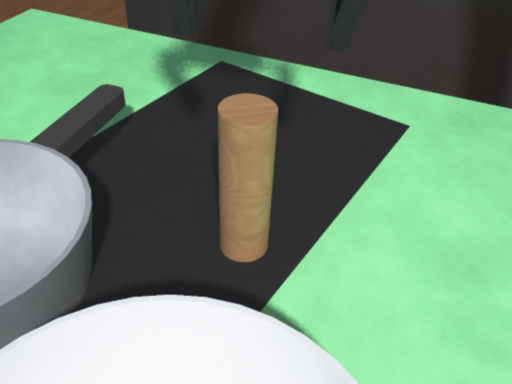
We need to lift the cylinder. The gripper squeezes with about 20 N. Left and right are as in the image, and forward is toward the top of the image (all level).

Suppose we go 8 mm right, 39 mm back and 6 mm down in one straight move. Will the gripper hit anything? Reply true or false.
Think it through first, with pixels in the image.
Path of the gripper's tip: (263, 31) to (280, 78)
Height above the table: 149 mm to 143 mm
Nothing is in the way.
Answer: false
